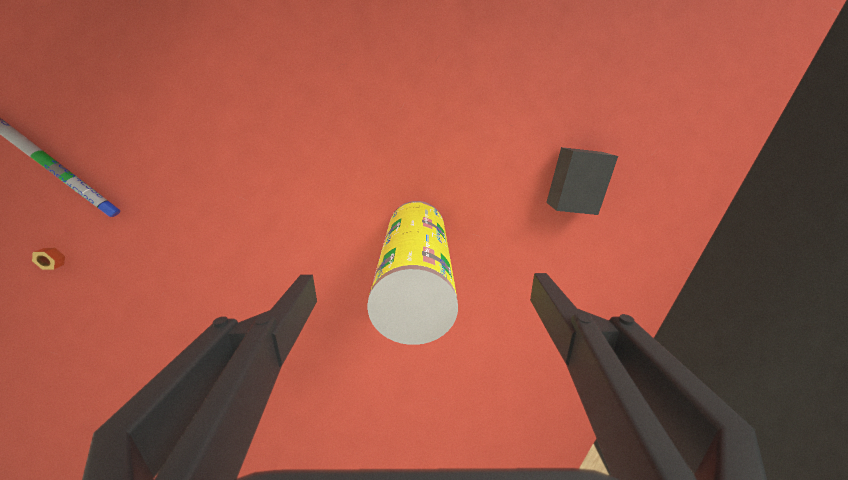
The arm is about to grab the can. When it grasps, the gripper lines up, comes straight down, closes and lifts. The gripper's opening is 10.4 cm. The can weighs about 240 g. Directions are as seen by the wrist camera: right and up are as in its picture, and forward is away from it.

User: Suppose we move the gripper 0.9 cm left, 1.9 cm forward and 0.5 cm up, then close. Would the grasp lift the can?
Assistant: No

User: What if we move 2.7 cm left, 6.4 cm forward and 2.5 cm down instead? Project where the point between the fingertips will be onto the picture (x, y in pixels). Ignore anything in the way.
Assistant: [383, 311]

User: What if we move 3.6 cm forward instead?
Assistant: [423, 278]

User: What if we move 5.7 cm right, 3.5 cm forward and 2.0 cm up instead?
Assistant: [520, 244]

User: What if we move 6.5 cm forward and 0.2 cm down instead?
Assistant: [423, 276]
